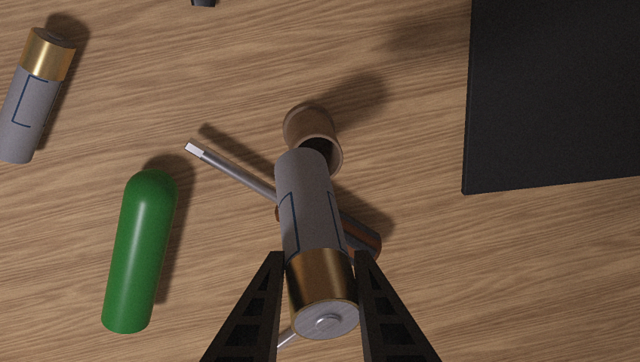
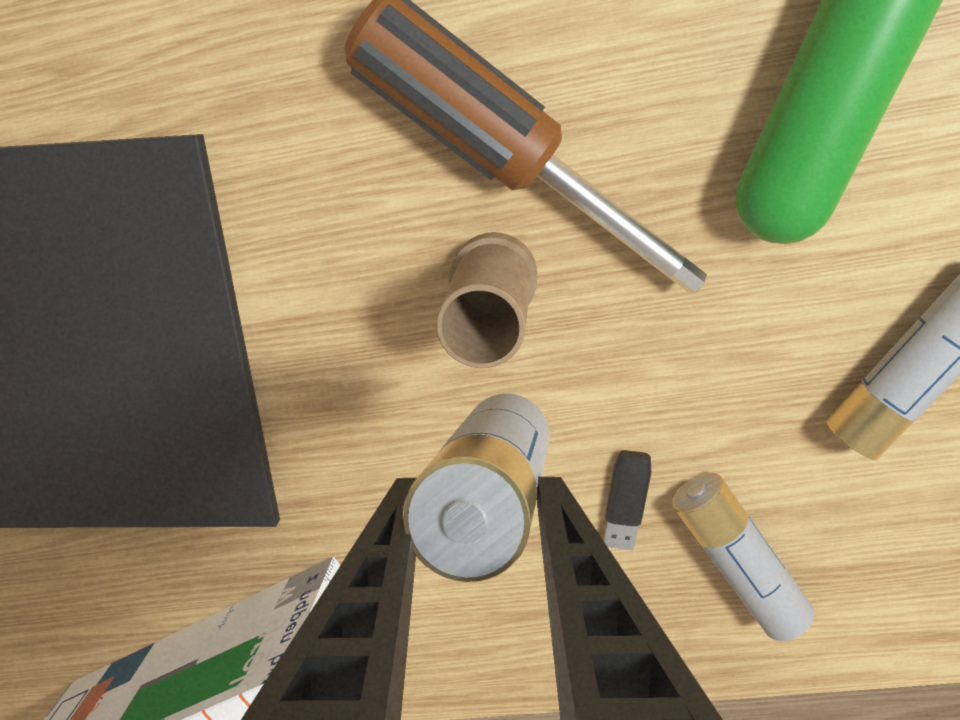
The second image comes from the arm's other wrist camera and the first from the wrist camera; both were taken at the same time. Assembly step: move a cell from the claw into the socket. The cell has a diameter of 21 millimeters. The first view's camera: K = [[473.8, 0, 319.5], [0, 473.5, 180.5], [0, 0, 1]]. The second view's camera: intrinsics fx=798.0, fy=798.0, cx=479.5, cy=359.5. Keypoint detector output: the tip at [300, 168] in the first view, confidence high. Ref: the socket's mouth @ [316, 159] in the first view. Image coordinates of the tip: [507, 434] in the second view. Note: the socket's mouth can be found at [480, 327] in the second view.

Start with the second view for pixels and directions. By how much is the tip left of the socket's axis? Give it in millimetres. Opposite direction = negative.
-12.5
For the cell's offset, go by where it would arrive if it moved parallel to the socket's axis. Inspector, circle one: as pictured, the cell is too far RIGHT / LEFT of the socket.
Right
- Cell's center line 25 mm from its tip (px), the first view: [308, 211]
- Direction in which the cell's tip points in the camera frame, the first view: [-0.14, -0.65, 0.75]
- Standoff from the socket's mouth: 41.2 mm
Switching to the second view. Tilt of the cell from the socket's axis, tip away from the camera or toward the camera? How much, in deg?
16 deg away
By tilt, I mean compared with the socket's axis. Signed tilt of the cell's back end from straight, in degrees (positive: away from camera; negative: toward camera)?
-16°
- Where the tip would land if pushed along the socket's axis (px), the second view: [516, 368]
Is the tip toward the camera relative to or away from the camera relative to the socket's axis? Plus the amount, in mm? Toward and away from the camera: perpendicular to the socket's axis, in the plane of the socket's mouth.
10.5 mm away
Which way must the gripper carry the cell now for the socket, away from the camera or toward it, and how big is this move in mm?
Toward the camera, 10.5 mm.
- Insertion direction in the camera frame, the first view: [-0.11, -0.40, 0.91]
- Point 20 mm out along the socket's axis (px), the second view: [473, 354]
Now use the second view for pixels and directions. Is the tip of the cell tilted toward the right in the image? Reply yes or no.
yes
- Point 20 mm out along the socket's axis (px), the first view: [321, 175]
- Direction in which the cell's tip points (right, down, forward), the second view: [0.13, -0.11, 0.99]
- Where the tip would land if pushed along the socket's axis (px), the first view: [294, 135]
